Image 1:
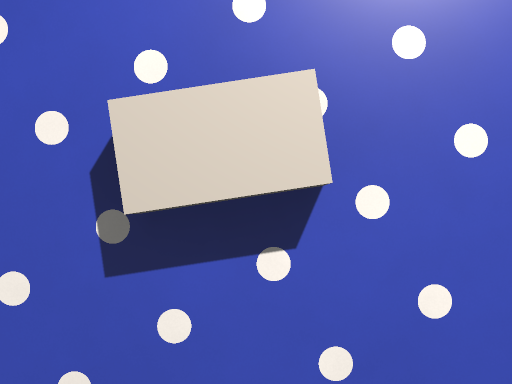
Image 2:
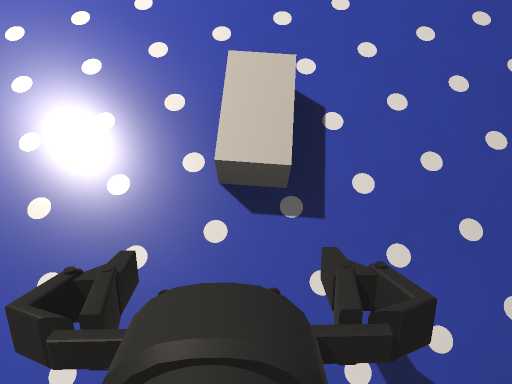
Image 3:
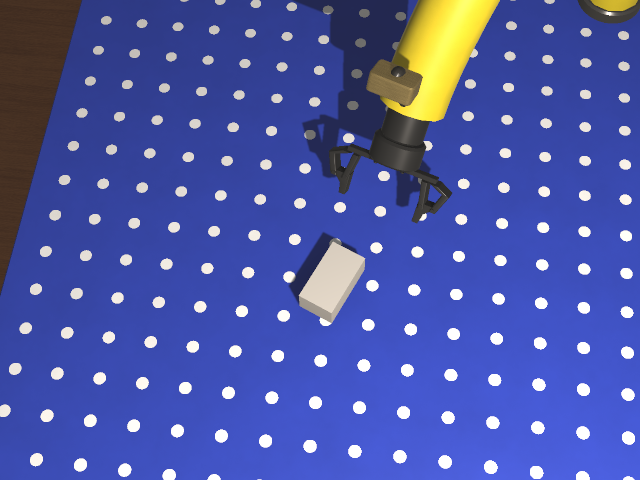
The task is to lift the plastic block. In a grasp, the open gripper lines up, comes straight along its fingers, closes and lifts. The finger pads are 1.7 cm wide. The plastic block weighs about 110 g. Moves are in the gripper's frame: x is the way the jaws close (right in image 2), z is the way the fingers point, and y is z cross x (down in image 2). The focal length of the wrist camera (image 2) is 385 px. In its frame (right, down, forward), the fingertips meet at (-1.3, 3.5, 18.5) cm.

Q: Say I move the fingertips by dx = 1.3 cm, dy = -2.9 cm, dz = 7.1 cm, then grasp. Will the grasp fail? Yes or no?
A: No
